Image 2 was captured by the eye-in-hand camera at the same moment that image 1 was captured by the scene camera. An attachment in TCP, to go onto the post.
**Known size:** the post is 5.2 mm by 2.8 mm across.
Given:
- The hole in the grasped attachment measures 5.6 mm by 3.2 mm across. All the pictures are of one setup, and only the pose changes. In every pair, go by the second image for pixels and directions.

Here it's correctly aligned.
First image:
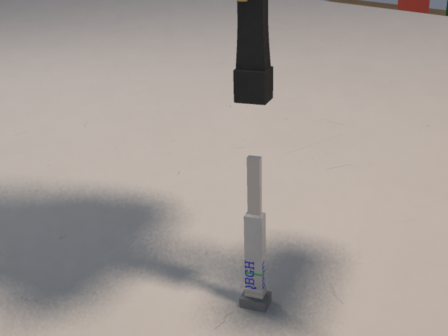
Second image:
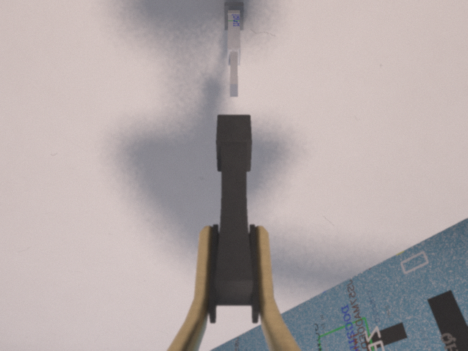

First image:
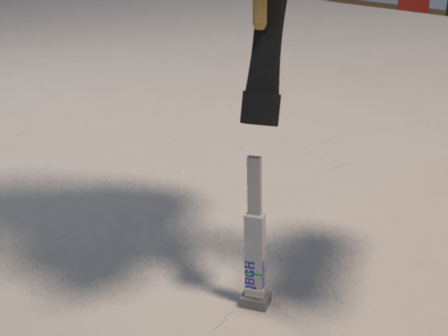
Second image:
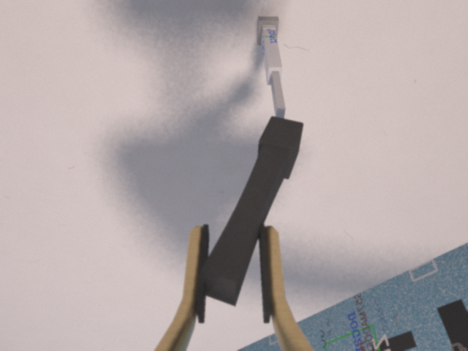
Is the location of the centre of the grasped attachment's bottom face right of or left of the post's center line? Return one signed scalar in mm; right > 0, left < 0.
+0.5
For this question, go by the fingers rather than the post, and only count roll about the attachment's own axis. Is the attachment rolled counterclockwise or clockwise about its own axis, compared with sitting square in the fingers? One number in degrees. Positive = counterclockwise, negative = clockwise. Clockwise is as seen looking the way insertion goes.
0

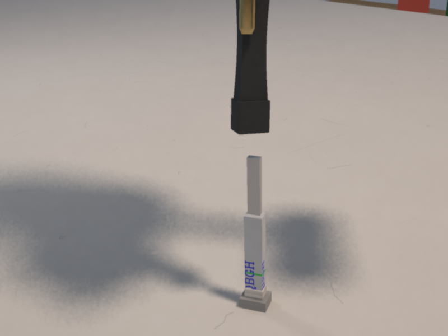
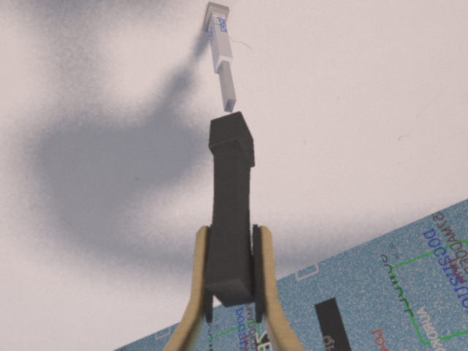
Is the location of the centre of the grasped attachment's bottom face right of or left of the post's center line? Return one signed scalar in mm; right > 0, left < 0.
-0.6
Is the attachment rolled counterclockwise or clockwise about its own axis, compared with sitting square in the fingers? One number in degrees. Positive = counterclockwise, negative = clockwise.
+21

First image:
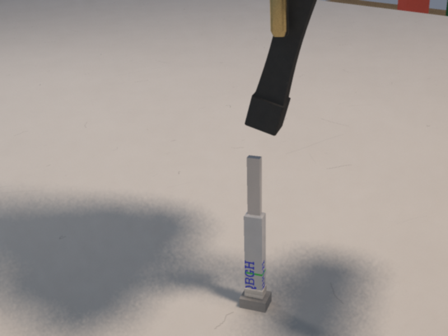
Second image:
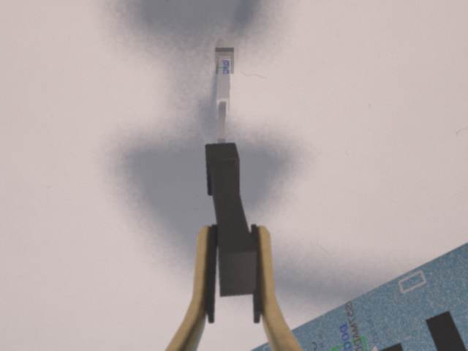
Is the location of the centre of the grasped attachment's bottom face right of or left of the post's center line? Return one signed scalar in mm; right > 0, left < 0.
0.0
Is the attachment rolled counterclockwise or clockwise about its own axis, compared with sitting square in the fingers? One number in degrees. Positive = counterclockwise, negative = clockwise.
+1
